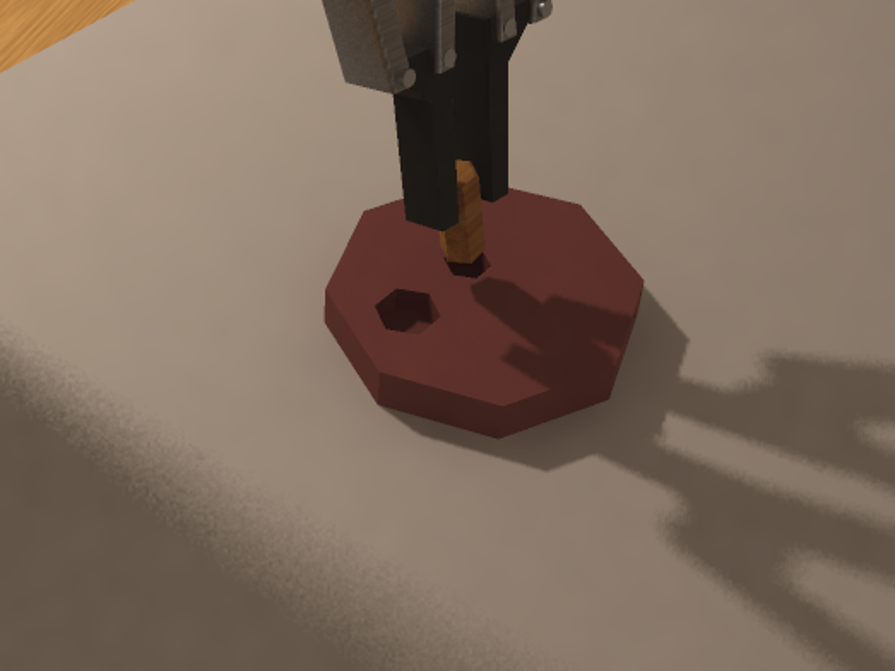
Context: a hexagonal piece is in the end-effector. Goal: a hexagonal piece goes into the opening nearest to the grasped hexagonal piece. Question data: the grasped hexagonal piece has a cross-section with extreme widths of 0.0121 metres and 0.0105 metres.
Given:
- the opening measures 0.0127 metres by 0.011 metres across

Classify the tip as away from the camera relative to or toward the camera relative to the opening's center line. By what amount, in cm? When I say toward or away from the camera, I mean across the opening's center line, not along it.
0.5 cm toward
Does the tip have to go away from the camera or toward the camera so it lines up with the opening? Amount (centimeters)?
0.5 cm away
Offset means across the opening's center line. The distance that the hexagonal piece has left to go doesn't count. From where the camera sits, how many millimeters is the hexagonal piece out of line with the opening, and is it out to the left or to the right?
2 mm, to the left
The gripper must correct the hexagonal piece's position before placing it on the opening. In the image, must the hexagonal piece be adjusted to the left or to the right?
To the right
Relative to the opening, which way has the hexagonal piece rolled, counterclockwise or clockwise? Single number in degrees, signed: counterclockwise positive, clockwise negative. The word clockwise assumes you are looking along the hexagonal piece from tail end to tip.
-1.2
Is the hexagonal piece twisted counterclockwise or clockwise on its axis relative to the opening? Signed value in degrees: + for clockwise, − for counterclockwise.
1.2
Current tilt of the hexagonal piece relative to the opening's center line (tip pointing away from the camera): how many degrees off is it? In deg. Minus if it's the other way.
7.8
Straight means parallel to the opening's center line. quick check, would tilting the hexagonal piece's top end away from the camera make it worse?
no
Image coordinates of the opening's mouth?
[468, 261]
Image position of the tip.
[463, 248]
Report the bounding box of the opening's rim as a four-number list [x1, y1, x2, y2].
[445, 246, 490, 277]
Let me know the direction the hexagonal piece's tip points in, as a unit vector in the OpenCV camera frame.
[0.21, 0.60, 0.78]
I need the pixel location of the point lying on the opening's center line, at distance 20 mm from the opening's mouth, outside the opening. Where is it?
[473, 208]
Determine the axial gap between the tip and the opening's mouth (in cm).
0.9
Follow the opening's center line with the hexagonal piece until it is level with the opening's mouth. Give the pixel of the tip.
[460, 272]
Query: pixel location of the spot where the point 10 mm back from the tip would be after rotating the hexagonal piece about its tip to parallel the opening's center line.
[465, 222]
